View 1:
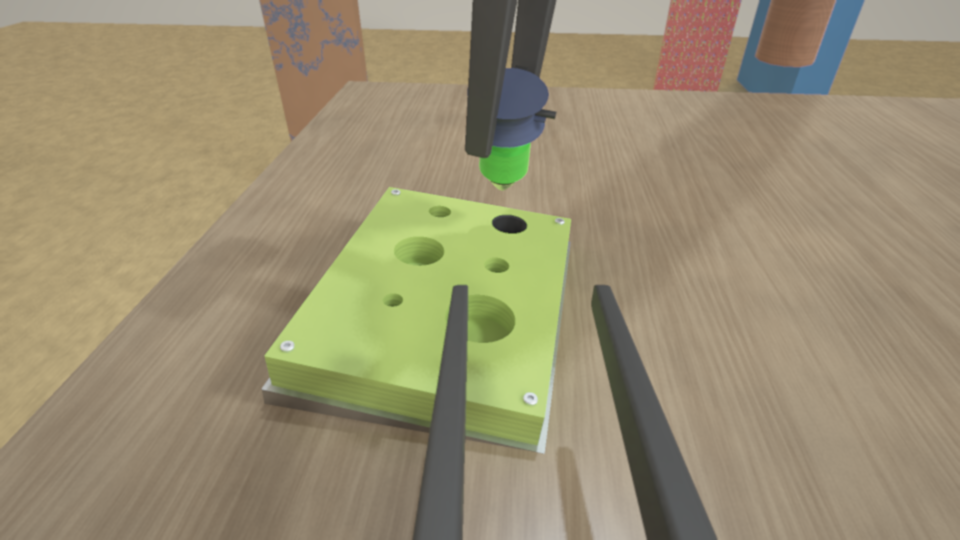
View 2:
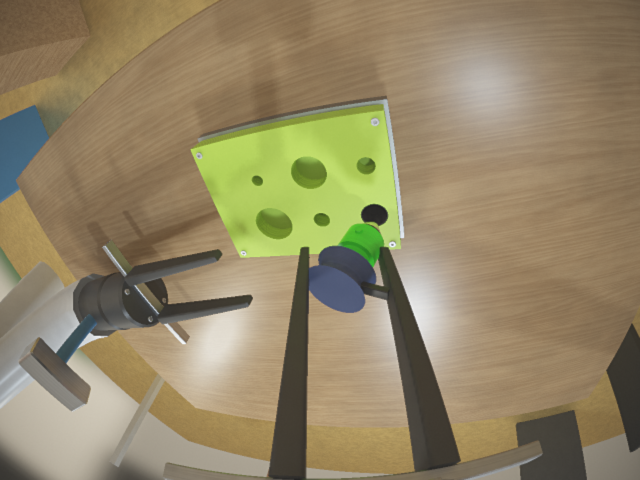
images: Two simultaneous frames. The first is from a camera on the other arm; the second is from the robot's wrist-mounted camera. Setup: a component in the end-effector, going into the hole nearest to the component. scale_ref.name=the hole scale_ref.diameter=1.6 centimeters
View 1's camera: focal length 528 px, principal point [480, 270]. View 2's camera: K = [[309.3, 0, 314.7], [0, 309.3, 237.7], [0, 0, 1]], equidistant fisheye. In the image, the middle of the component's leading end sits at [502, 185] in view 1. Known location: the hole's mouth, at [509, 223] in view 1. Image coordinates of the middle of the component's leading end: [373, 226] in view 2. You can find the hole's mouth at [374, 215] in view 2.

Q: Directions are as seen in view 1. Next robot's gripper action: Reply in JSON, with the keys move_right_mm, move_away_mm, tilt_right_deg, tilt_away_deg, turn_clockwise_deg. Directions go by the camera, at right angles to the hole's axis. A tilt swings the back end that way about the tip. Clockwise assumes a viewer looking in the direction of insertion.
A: {"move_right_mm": 5.6, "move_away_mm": -1.6, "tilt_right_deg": 2, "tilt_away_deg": 18, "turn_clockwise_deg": 0}
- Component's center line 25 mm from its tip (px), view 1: [504, 144]
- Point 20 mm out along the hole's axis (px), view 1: [514, 187]
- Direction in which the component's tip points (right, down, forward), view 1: [-0.01, 0.57, 0.82]
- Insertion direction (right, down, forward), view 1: [-0.08, 0.79, 0.61]
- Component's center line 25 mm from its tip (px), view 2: [356, 254]
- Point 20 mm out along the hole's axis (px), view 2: [373, 234]
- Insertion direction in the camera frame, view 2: [0.19, -0.63, 0.76]
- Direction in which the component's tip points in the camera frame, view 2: [0.48, -0.61, 0.63]
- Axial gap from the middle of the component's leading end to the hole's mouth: 19 mm
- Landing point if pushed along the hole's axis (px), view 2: [374, 207]
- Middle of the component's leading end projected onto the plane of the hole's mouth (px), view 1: [498, 220]

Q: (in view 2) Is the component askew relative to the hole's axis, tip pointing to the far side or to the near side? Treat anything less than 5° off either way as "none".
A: none
